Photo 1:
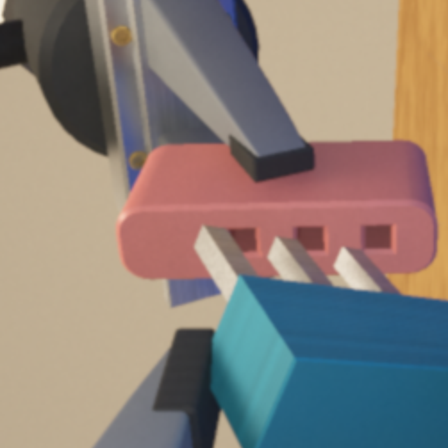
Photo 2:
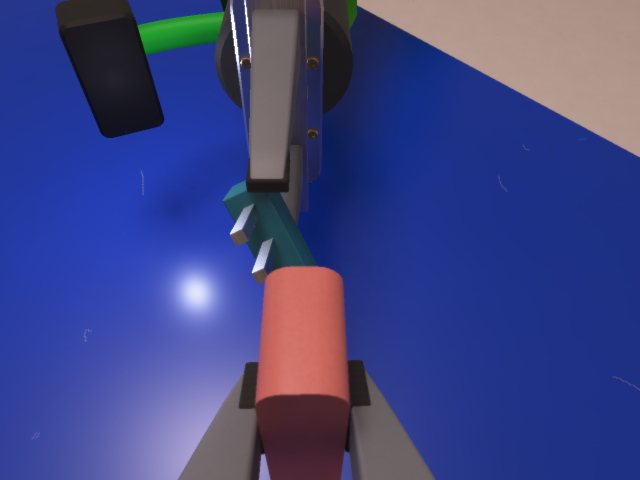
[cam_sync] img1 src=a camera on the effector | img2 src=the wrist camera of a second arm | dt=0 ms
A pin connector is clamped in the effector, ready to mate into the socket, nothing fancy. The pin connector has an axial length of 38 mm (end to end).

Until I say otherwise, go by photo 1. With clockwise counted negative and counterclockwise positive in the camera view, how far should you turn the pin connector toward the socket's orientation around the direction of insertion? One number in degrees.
+26°
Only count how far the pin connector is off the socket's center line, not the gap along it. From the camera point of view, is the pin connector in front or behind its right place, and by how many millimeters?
In front, 11.4 mm
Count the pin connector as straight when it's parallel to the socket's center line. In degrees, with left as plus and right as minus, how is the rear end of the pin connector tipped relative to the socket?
-27°
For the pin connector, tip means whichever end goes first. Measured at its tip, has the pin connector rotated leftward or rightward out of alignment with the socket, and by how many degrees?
Leftward, 27°
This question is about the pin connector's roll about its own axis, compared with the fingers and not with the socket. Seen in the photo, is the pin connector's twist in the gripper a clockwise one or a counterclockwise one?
It's a clockwise twist.
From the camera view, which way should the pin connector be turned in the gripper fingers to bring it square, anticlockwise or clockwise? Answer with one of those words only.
anticlockwise
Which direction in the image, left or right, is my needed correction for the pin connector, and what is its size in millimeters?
Right, 4.4 mm
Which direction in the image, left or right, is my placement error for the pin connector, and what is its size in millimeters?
Left, 4.4 mm
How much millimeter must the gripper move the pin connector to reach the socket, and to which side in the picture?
4.4 mm to the right
